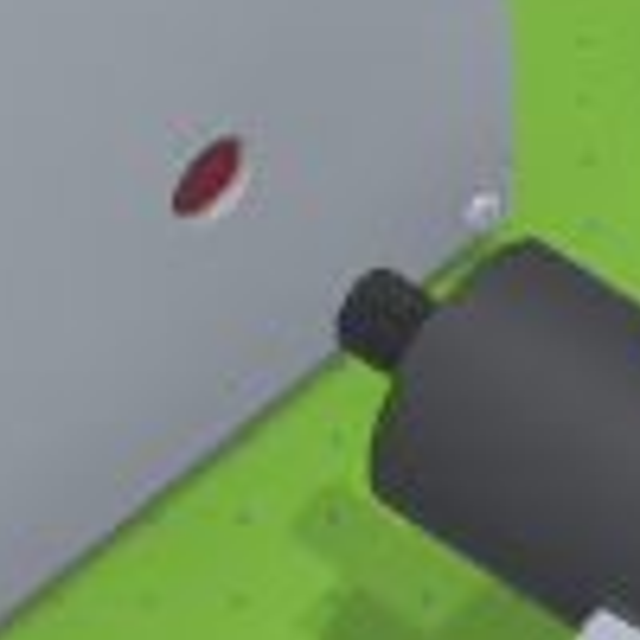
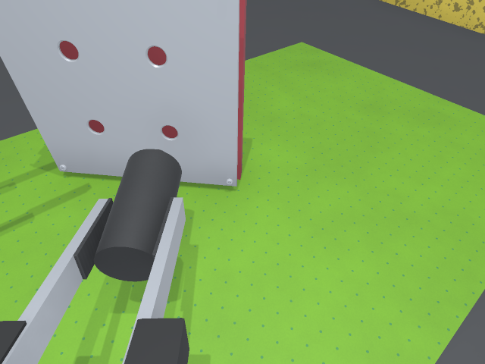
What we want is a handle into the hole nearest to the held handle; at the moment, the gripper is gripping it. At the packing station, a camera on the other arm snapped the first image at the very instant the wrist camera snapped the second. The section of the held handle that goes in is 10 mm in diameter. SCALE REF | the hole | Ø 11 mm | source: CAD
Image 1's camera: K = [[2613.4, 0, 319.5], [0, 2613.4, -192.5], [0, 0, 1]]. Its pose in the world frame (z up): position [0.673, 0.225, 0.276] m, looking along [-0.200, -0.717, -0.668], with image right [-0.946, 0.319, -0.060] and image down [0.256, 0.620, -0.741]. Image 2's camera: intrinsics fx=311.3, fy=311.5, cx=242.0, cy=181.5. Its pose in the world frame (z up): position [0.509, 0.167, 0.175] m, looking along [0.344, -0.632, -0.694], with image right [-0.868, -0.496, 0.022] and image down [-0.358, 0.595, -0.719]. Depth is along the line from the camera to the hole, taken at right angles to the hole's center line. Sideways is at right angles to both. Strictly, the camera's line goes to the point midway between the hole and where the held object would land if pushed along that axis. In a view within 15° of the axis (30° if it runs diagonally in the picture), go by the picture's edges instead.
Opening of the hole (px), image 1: [214, 182]
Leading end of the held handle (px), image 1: [362, 305]
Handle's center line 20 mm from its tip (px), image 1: [511, 403]
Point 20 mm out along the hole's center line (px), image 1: [336, 284]
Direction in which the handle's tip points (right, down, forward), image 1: [-0.76, -0.40, 0.52]
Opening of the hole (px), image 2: [169, 132]
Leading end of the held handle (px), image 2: [159, 155]
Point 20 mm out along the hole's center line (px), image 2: [160, 151]
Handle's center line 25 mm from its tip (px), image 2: [151, 183]
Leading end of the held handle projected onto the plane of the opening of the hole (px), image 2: [169, 132]
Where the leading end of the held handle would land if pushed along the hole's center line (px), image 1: [214, 182]
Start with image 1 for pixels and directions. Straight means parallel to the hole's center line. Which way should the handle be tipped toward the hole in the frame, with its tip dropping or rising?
rising
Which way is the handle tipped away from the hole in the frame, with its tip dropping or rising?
dropping
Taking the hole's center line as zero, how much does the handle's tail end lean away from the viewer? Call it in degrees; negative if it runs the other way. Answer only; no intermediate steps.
3
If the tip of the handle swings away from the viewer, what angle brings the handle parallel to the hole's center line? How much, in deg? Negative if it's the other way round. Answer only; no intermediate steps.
3
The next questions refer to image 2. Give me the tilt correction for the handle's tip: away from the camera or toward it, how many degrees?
Toward the camera, 3°
